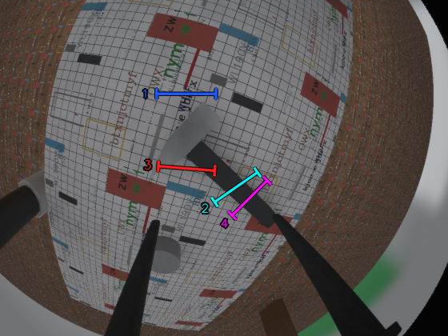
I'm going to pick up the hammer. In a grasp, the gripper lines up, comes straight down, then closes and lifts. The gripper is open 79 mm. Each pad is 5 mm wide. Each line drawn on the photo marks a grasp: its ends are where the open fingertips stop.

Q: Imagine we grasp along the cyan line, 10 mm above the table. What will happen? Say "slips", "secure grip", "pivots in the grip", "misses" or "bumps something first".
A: pivots in the grip
